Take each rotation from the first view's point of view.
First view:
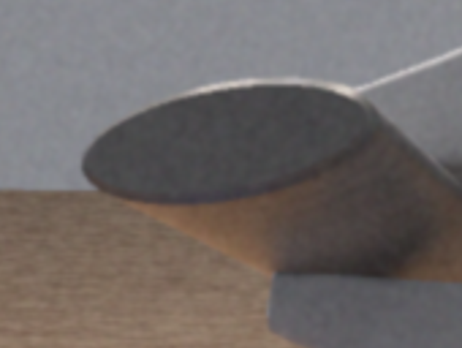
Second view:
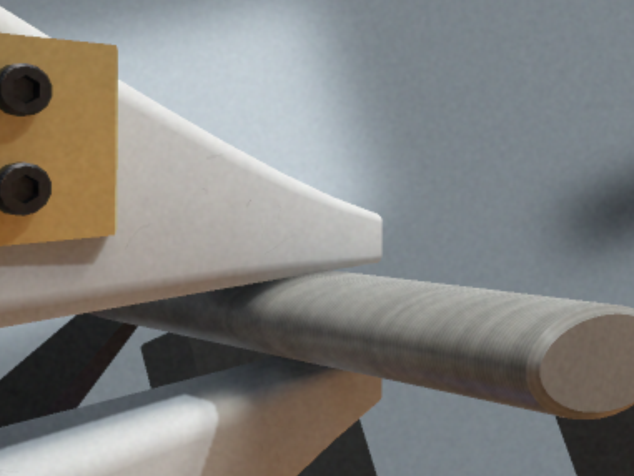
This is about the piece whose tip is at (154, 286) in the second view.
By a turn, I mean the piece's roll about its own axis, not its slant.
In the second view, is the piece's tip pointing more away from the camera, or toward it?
away

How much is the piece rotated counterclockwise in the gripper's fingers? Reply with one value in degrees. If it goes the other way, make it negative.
10

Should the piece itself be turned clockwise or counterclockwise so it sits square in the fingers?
clockwise
